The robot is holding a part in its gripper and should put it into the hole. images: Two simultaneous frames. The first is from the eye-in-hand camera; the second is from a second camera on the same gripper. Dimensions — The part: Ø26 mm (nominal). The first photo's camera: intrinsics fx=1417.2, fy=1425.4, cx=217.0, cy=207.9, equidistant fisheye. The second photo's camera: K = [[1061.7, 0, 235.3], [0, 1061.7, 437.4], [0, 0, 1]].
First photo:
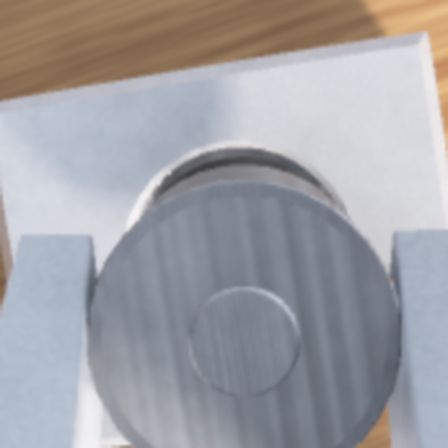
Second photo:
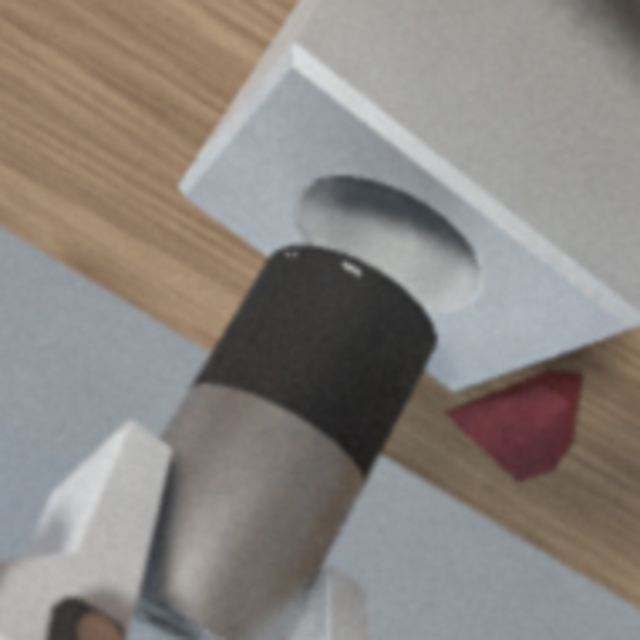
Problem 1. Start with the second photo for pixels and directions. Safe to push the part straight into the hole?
Yes. It's lined up and straight, so guide it straight in.
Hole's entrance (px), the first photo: (239, 258)
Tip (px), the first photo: (243, 268)
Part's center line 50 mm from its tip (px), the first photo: (244, 340)
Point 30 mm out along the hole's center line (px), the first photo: (239, 290)
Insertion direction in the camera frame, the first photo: [0.02, -0.07, 1.00]
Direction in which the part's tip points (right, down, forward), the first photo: [0.02, -0.07, 1.00]
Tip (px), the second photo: (350, 305)
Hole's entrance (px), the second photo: (385, 248)
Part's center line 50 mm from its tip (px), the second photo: (169, 628)
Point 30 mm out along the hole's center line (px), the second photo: (286, 425)
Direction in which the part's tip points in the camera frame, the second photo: [0.47, -0.82, 0.31]
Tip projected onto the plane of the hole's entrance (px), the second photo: (383, 246)
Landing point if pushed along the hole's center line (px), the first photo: (243, 258)
